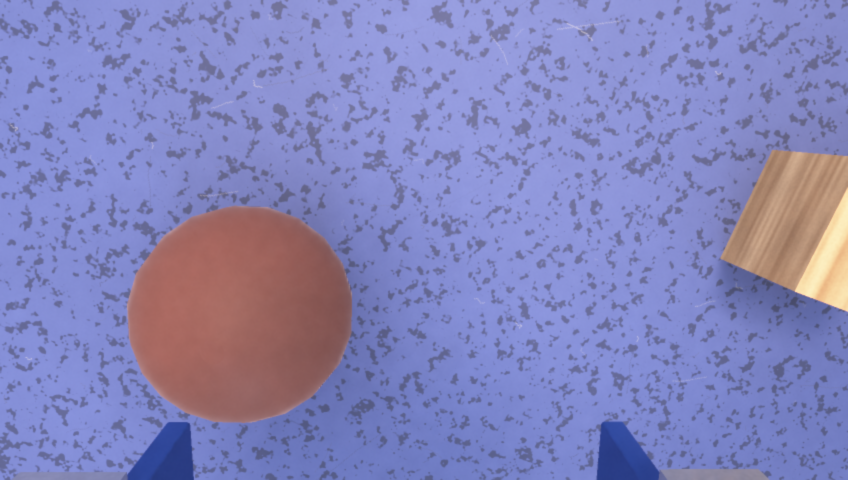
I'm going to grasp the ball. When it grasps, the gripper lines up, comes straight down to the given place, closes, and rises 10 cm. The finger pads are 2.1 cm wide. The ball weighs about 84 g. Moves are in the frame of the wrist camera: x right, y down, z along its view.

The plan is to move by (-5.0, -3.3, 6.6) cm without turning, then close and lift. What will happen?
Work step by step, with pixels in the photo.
Open fingertips: (108, 266) and (357, 268)
Their height above the table: 3.7 cm
Way in: clear.
The fingers overlap it by 2.6 cm from their tips.
Width at the pads: 6.1 cm
Once gripped, the pads press on it about 20° from head-on.
Weight: about 84 g
Center of mass: (246, 312), 1.5 cm horizontally from the middle of where it's gripped
The pads can hold that.
Answer: It's held firmly, and lifts cleanly.
